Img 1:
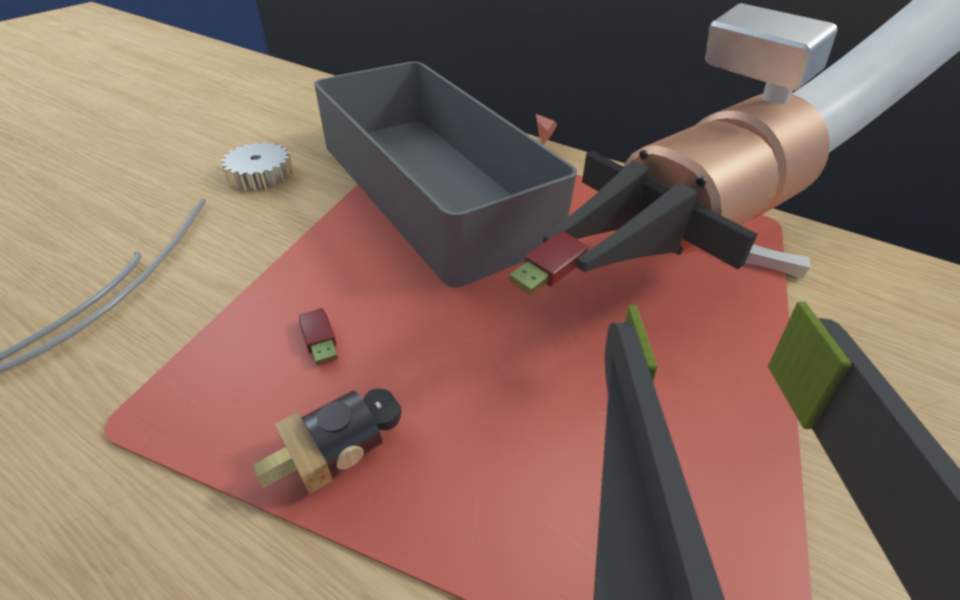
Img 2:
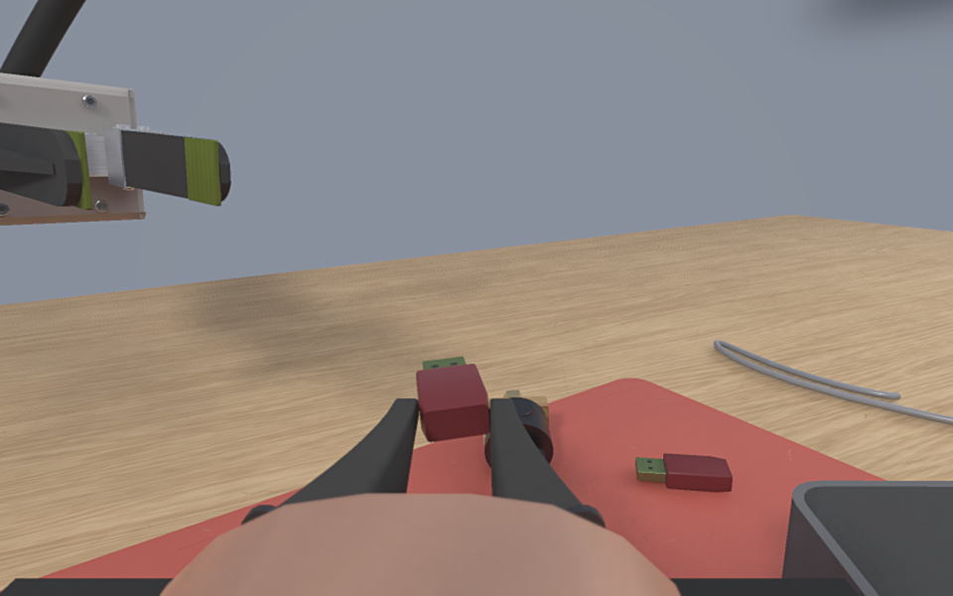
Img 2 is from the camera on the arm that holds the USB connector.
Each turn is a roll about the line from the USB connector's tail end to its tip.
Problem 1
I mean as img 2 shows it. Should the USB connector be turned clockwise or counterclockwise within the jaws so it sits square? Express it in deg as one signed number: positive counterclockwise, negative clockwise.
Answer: -5
